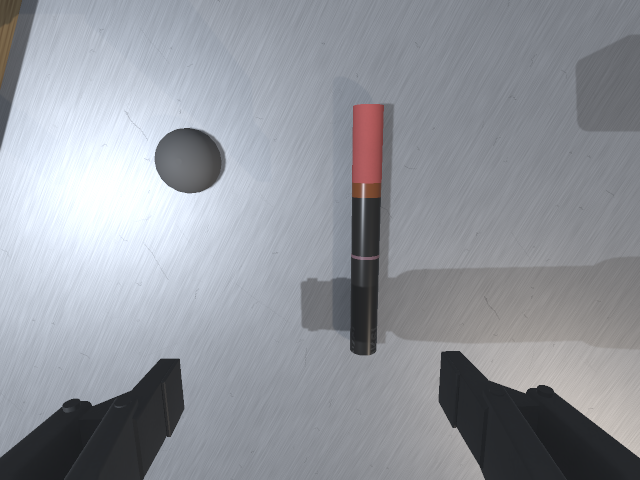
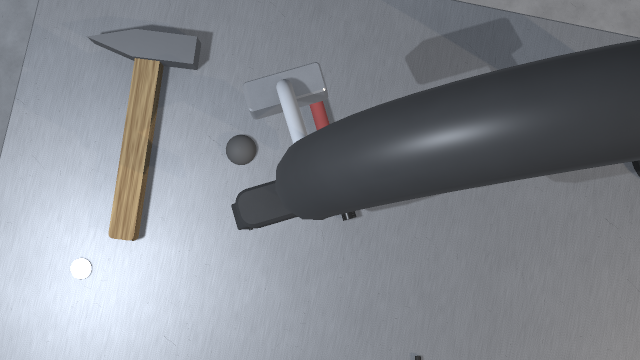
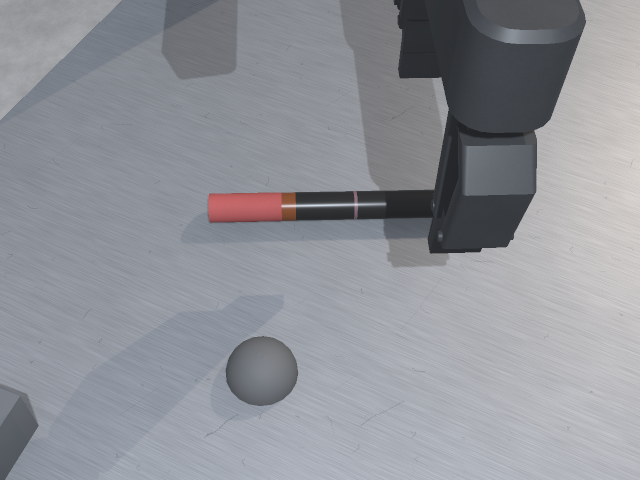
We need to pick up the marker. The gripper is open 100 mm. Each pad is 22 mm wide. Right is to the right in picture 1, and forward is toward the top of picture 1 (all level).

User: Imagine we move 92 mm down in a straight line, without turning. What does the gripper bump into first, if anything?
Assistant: The table
